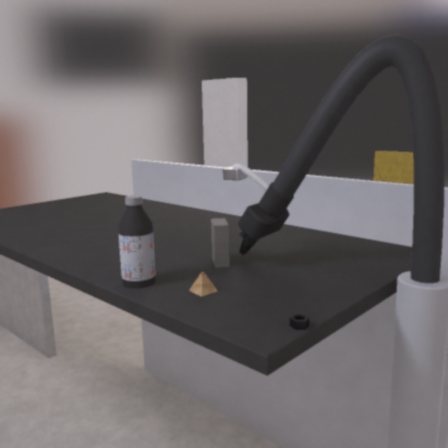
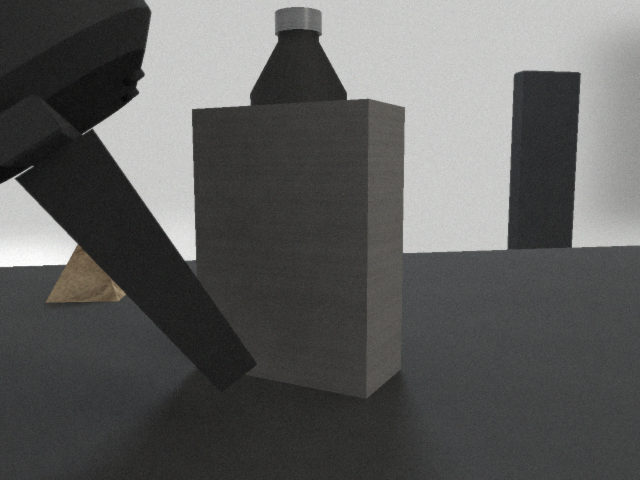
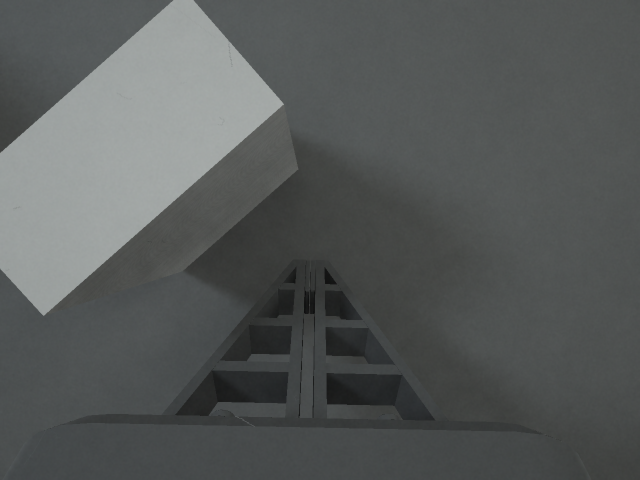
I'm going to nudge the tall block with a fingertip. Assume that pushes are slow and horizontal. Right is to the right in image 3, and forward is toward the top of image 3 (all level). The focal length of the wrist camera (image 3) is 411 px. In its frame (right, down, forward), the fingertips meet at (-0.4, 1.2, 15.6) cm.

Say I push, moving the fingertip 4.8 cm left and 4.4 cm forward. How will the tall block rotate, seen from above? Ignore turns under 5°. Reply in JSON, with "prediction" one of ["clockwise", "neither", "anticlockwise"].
{"prediction": "anticlockwise"}
